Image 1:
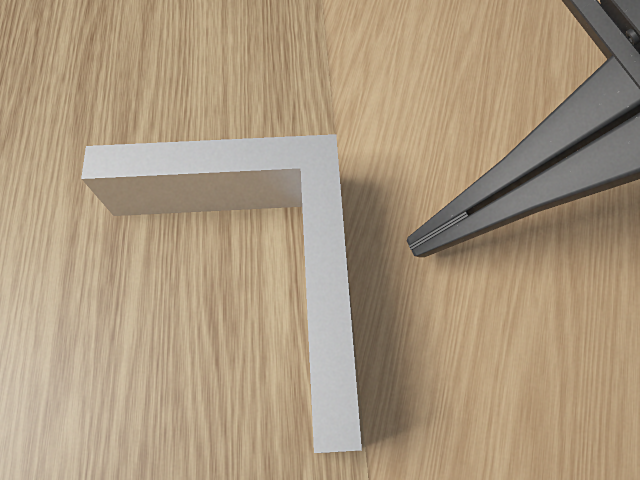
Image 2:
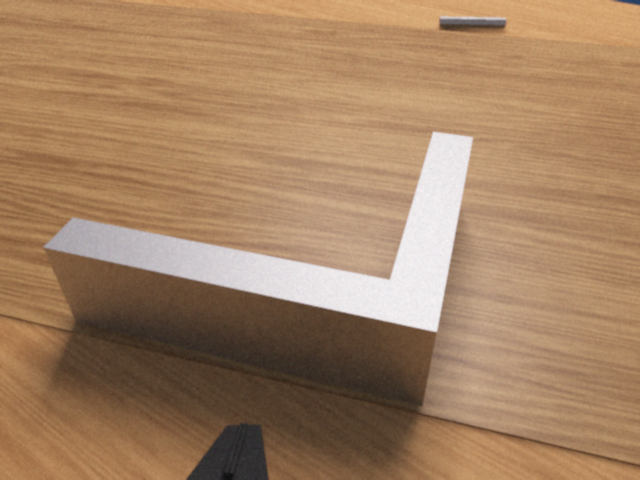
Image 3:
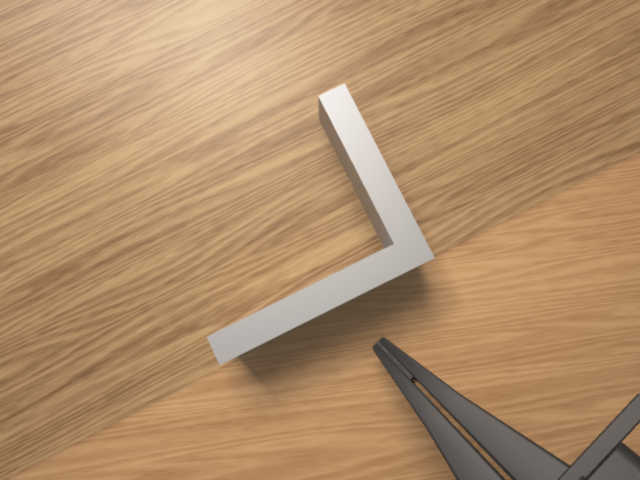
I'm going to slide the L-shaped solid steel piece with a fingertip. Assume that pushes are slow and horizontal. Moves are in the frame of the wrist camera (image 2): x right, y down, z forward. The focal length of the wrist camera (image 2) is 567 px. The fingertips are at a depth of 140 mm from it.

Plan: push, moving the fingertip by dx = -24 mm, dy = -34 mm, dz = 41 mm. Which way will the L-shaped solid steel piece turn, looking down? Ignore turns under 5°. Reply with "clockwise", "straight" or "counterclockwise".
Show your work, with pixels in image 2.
The push goes from [244, 437] to [184, 284].
In image 2, it goes mostly up.
The center of mass is at [326, 275]. Projected to the push's height, it's at [326, 287].
The push's line passes left of the center of mass.
Pushing up, left of the center of mass, turns it clockwise.
Answer: clockwise
